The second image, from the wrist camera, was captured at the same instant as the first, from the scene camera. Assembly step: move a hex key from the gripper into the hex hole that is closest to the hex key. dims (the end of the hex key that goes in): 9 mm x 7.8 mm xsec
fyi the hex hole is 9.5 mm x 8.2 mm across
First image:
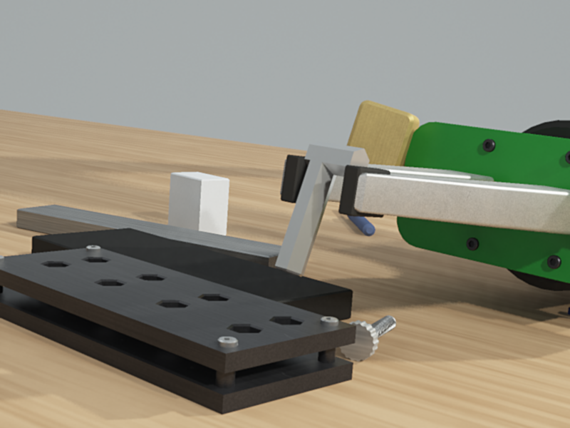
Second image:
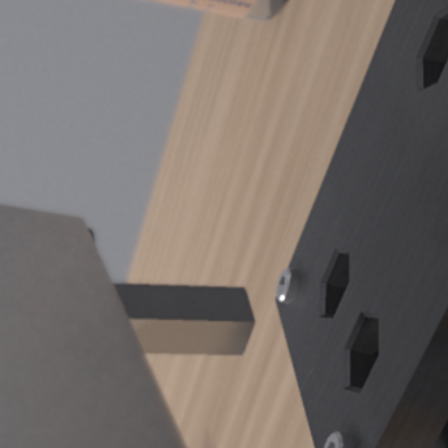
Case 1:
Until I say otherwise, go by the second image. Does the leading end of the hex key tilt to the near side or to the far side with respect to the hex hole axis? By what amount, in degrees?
Far side, 18°
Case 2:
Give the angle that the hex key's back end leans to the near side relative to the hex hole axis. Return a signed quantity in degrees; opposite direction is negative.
18
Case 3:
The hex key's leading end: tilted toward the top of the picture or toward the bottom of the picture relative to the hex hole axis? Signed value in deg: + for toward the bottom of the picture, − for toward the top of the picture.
-10
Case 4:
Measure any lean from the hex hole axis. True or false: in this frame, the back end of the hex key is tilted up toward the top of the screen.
False
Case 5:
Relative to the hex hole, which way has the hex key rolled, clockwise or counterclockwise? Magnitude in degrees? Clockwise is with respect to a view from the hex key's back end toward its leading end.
Counterclockwise, 2°
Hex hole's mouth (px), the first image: [286, 320]
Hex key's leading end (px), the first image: [288, 272]
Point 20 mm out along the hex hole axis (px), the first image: [291, 251]
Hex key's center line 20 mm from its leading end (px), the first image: [310, 206]
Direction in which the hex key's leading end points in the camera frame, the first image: [-0.32, 0.94, -0.11]
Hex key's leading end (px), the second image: [236, 320]
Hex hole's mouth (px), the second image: [360, 351]
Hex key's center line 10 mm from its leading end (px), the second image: [157, 318]
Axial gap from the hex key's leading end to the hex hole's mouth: 14.1 mm
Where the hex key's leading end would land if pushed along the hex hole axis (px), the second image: [359, 348]
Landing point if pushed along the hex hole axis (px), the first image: [285, 320]
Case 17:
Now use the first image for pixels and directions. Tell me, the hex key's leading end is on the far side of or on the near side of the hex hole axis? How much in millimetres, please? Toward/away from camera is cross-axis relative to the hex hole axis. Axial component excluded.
Near side, 0.5 mm
